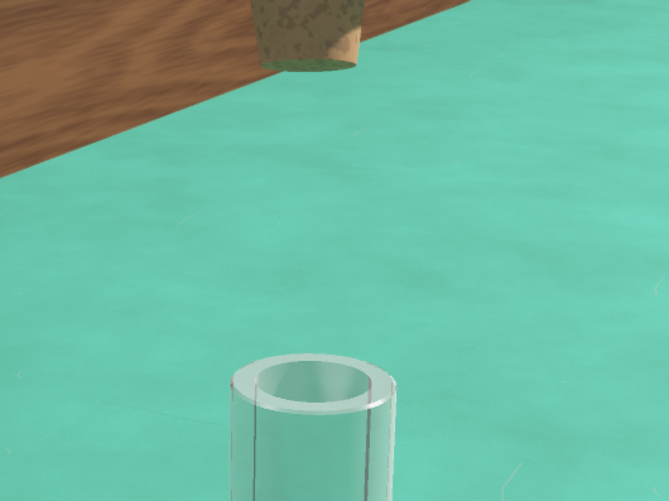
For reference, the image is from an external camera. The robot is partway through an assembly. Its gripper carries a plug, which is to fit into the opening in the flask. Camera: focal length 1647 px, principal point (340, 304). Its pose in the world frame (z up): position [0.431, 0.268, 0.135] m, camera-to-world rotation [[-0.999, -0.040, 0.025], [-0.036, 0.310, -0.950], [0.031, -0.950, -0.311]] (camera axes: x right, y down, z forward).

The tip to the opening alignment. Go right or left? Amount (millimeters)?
right, 2 mm

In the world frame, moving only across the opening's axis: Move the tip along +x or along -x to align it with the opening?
-x

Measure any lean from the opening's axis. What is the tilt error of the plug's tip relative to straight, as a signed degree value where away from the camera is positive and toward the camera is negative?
-18°

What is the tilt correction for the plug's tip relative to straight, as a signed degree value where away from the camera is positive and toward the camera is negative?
+18°

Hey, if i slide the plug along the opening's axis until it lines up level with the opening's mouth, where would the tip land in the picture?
(300, 382)

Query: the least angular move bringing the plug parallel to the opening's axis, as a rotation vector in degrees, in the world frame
[-17, -3, 0]

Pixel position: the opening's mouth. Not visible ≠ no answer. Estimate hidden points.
(313, 380)

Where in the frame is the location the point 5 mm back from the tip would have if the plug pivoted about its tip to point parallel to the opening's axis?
(309, 27)

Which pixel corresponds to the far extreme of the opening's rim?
(313, 360)

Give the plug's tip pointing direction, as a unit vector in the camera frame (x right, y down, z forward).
[0.01, 1.00, 0.01]

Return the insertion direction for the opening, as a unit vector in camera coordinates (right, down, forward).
[-0.03, 0.95, 0.31]

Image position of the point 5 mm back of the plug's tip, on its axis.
(308, 27)

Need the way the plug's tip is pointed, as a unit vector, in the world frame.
[-0.05, 0.30, -0.95]

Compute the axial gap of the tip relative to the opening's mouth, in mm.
44 mm

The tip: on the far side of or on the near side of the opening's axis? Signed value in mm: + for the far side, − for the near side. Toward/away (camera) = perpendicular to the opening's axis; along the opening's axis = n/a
-1

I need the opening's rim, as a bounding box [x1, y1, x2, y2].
[254, 360, 371, 402]

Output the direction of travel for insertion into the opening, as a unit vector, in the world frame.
[0.00, 0.00, -1.00]
